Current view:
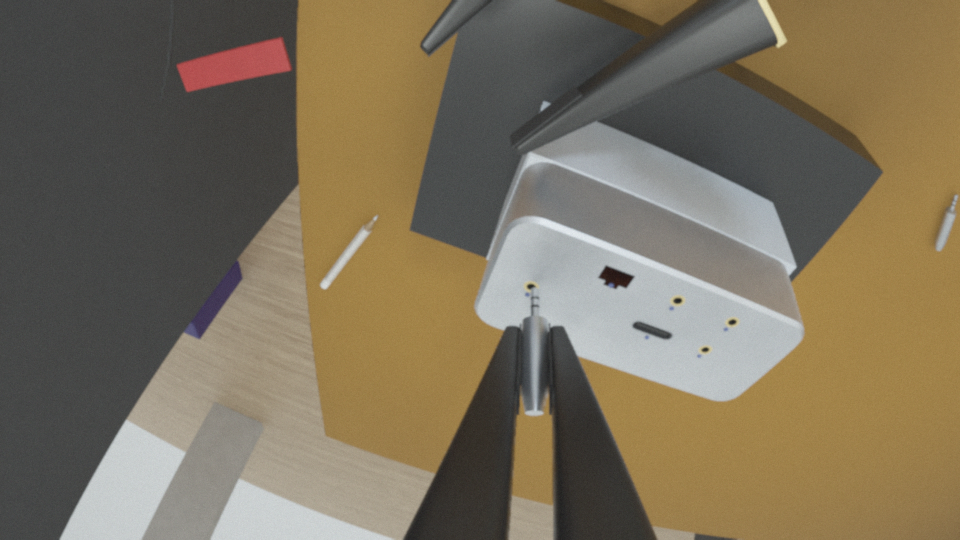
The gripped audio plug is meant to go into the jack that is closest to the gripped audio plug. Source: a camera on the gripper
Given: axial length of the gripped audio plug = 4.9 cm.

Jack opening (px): (531, 286)
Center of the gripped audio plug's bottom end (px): (534, 289)
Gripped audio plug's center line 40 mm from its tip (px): (534, 388)
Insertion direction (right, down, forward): [0.23, -0.67, 0.70]
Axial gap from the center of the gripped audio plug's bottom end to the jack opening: 3 mm
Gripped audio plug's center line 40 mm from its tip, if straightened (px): (517, 373)
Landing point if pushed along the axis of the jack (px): (535, 284)
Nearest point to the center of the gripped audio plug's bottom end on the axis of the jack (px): (530, 291)
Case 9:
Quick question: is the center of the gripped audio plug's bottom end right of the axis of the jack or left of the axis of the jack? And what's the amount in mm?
Right, 2 mm
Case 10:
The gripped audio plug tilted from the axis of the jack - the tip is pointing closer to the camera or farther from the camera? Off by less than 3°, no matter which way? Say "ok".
Closer
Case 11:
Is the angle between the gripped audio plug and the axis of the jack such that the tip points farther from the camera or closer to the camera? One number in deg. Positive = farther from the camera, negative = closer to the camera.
-13
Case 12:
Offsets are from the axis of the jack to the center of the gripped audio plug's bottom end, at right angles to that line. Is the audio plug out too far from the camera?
No
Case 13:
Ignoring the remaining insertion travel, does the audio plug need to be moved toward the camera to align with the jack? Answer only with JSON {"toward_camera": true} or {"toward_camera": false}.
{"toward_camera": false}
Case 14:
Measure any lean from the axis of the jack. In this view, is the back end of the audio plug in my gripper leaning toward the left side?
No
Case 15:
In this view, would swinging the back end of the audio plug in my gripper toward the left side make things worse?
No
